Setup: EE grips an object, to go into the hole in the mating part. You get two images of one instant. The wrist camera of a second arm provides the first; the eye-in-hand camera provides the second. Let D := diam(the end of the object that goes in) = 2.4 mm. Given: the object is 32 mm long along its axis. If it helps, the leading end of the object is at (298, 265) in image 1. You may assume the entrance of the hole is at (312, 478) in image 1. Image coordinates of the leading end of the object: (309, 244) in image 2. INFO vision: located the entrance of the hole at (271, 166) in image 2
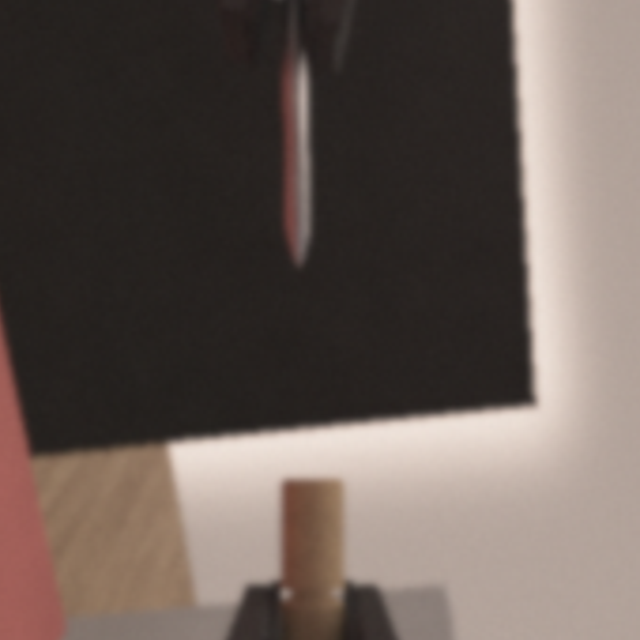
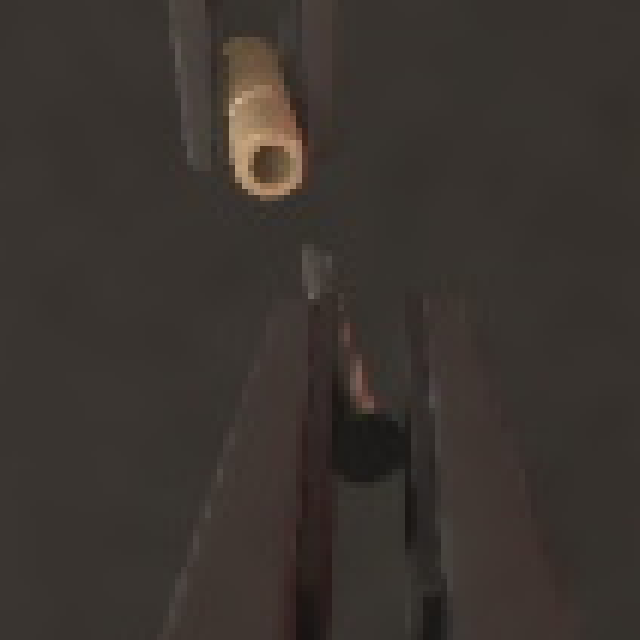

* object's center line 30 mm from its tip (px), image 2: (362, 430)
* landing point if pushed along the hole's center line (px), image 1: (298, 478)
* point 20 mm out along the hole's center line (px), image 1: (312, 298)
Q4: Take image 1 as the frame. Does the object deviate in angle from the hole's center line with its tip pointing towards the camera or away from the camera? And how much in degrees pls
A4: towards, 2 degrees
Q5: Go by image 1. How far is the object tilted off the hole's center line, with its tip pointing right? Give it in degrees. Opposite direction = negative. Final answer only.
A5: 1
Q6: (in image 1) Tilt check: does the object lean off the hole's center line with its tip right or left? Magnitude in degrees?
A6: right, 1 degree
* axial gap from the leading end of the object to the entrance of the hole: 23.4 mm
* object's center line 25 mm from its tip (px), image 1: (294, 44)
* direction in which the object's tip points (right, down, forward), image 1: [0.02, 1.00, -0.08]
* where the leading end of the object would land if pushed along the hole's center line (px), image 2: (285, 150)
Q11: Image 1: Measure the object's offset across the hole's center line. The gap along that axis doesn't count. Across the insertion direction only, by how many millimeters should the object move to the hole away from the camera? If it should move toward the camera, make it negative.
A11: +1.6 mm
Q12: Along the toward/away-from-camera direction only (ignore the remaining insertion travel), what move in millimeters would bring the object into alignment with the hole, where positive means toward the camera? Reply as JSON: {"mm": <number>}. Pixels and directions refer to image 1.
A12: {"mm": -1.6}
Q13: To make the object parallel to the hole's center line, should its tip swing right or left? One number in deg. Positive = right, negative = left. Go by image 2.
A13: 1
